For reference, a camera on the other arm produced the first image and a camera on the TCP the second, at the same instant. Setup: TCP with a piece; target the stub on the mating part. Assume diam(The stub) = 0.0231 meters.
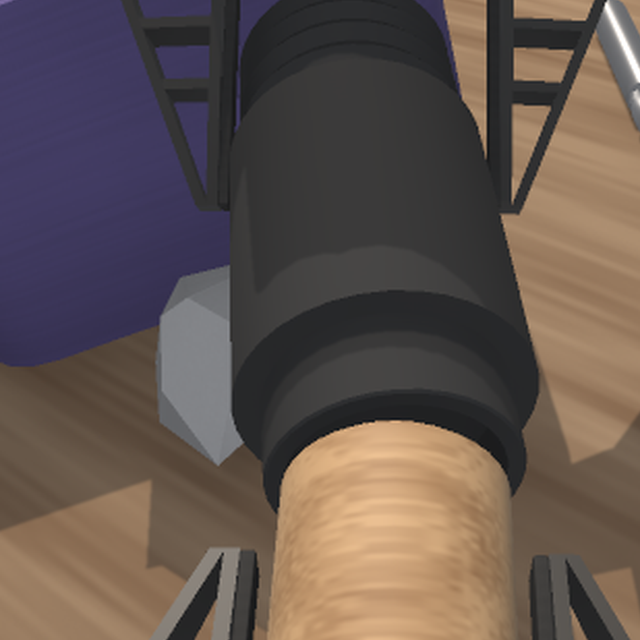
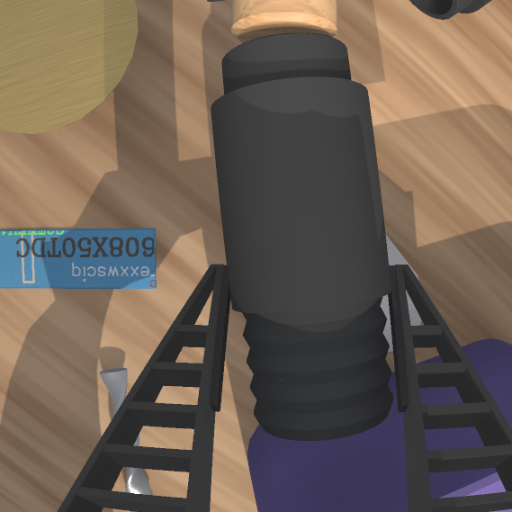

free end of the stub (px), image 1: [395, 487]
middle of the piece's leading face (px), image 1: [396, 478]
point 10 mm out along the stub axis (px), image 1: [397, 415]
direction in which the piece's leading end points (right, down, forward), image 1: [0.09, 0.83, -0.55]
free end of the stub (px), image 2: [284, 37]
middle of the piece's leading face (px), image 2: [284, 56]
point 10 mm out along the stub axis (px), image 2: [283, 80]
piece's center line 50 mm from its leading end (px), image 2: [309, 281]
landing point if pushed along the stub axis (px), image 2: [284, 41]
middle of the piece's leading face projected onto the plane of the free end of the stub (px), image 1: [395, 506]
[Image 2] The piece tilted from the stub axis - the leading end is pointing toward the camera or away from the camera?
away
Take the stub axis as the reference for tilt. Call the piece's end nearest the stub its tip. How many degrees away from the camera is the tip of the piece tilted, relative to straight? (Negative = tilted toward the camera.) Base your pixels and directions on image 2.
3.0°
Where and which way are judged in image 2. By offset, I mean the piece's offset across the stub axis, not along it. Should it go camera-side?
Yes.
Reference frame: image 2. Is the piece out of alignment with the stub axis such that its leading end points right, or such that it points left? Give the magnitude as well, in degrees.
left, 6.3°
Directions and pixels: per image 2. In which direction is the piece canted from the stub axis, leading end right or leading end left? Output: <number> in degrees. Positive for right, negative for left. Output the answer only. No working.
-6.3
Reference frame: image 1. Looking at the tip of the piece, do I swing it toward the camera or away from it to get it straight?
Toward
